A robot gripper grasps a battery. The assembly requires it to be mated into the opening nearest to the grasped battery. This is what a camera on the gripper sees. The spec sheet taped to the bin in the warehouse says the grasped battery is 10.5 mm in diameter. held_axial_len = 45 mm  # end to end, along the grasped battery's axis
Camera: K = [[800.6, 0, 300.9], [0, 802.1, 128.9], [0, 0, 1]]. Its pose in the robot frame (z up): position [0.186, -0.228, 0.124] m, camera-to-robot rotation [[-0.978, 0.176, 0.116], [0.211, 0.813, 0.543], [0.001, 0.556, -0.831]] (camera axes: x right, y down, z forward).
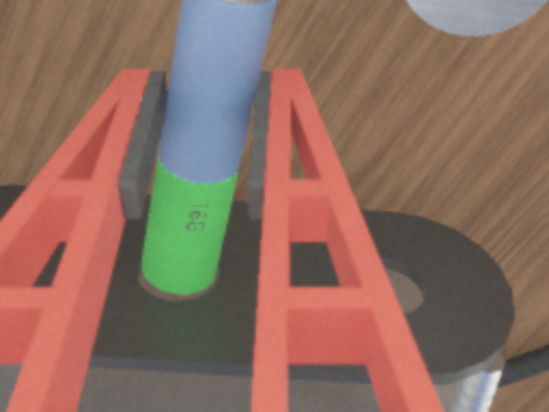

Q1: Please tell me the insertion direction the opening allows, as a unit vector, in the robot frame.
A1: [0.30, 0.95, 0.00]

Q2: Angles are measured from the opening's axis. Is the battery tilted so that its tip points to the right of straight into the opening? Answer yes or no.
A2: no

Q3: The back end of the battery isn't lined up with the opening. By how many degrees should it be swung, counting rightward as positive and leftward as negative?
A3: -7°

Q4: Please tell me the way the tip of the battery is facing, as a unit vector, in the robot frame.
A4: [0.42, 0.91, 0.01]

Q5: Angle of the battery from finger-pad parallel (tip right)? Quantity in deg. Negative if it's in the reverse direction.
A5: -13

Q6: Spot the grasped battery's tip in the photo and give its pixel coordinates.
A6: [178, 268]

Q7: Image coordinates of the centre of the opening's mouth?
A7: [178, 271]

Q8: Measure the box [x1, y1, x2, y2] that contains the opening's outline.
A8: [137, 243, 219, 300]

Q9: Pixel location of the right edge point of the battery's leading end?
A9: [213, 271]

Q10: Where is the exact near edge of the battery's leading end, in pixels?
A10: [178, 295]

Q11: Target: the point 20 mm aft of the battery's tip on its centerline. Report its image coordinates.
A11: [200, 155]

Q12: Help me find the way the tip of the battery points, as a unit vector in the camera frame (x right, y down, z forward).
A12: [-0.22, 0.82, 0.53]

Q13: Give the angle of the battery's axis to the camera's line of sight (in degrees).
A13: 46

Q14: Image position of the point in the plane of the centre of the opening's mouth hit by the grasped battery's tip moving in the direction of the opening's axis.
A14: [178, 272]
